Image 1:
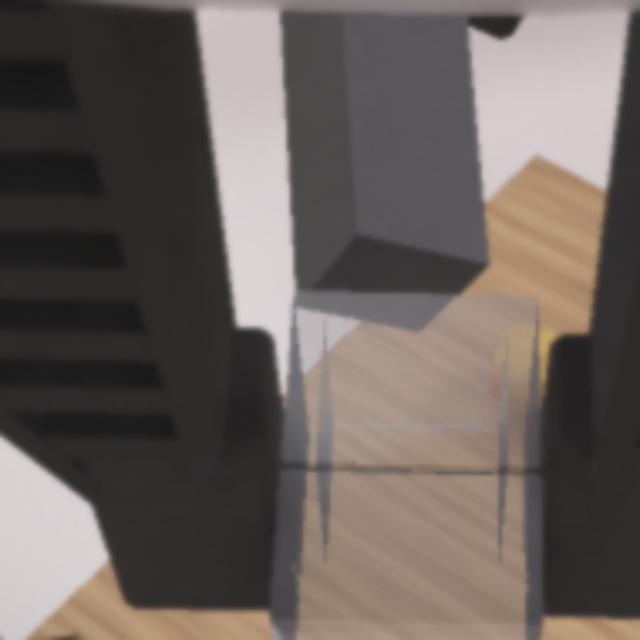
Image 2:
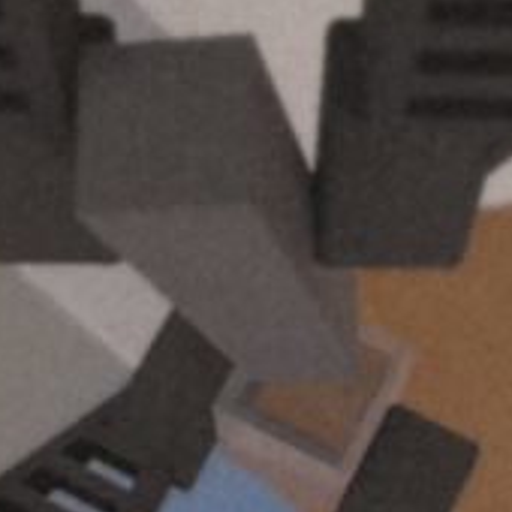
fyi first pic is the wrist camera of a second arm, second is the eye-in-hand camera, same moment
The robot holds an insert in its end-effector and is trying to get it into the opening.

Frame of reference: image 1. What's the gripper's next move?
Tilt the insert's tail end 5.5 deg to the right and 10.1 deg away from the viewer, pivoting on its tip. Roll it 27.7 deg clockwise, as seen from its tail end. Shift the insert 2 mm to the right and 2 mm toward the viewer. Then slide it straight in.
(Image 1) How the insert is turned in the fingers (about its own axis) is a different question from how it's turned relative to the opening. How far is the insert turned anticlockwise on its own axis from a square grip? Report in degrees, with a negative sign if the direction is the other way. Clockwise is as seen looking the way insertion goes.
+0.8
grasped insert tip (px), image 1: (391, 286)
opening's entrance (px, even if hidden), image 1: (416, 370)
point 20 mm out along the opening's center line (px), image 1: (422, 147)
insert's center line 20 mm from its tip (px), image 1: (373, 45)
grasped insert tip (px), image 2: (305, 328)
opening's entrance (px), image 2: (314, 375)
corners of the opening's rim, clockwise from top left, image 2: (290, 302), (390, 352), (339, 450), (237, 398)
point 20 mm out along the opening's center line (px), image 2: (320, 310)
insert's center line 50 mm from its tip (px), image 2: (191, 163)
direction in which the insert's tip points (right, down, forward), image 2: [0.17, 0.22, 0.96]
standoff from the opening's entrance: 8 mm
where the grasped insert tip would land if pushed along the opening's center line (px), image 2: (303, 354)
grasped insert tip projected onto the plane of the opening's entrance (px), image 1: (387, 382)
